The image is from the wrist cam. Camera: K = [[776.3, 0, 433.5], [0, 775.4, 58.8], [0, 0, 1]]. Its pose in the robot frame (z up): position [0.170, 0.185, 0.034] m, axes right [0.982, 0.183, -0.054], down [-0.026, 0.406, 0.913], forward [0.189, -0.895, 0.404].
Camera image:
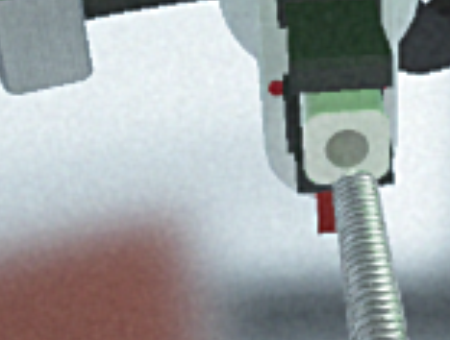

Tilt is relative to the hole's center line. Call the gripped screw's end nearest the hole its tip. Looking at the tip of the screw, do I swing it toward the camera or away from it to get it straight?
Away

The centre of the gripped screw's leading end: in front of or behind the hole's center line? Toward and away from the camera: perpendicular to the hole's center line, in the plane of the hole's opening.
In front

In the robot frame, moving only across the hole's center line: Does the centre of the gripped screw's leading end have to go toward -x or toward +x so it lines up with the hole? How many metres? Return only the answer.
+x, 0.0012 m

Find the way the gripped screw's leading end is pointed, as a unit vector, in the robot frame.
[-0.01, -0.99, -0.13]

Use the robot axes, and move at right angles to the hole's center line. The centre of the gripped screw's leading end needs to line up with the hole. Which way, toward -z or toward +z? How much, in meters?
+z, 0.0100 m

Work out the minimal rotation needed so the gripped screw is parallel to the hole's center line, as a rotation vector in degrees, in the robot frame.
[-8, 0, 1]
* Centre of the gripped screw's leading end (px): (355,187)
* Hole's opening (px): (347,149)
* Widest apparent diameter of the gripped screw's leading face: 46 px
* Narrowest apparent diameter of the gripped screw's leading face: 34 px
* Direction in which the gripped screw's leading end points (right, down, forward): [-0.19, -0.52, 0.84]
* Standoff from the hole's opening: 0.0305 m
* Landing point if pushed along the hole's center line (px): (341,106)
